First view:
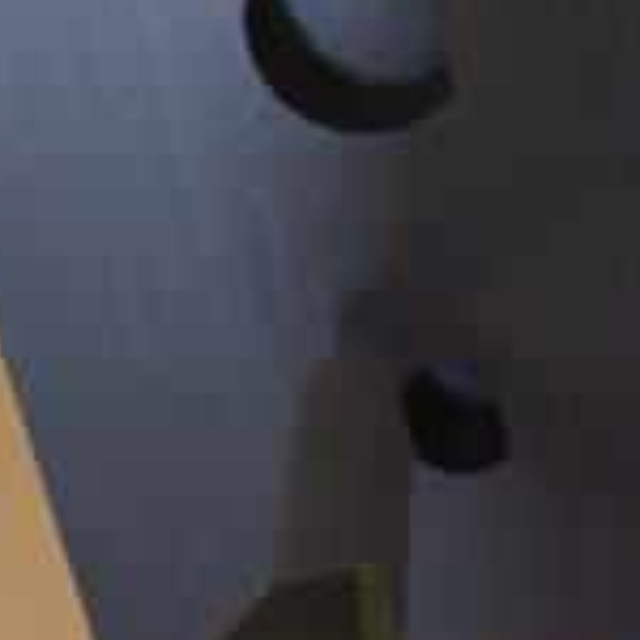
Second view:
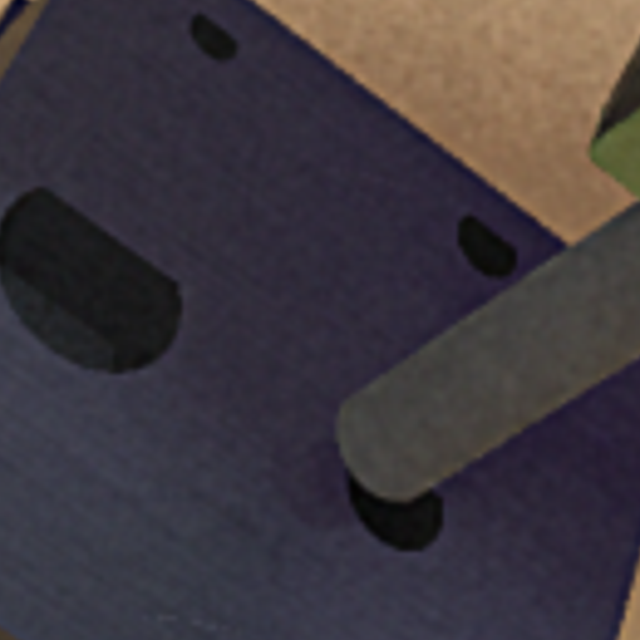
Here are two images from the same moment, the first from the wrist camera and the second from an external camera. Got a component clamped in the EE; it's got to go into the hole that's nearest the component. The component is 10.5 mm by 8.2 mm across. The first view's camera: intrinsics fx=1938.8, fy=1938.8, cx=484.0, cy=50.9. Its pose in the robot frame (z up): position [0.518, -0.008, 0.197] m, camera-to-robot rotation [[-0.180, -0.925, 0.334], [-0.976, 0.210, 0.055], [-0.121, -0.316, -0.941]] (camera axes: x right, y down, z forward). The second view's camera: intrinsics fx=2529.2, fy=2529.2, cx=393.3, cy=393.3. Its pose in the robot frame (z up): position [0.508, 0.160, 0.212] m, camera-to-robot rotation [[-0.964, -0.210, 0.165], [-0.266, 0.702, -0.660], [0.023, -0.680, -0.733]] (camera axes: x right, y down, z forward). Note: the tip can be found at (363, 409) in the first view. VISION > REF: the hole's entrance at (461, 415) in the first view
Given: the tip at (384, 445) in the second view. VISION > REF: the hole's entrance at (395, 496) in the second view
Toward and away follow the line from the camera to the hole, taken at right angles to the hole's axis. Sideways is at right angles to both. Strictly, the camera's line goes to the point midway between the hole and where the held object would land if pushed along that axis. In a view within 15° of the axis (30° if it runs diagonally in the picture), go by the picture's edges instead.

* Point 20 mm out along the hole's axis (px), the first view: (459, 537)
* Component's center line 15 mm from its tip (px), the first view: (354, 513)
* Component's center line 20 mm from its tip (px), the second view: (530, 350)
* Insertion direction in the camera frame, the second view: [-0.58, 0.43, 0.69]
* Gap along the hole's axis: 11 mm
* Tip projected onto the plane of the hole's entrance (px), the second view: (312, 498)
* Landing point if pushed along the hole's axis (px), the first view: (370, 347)
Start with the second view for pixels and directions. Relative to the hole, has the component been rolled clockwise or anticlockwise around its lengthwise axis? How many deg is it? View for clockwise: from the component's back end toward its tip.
0 degrees
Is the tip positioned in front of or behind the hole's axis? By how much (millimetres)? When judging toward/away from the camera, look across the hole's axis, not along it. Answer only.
9 mm in front
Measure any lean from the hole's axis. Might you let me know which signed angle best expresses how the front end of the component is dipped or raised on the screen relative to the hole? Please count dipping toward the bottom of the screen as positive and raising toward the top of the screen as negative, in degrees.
-2°
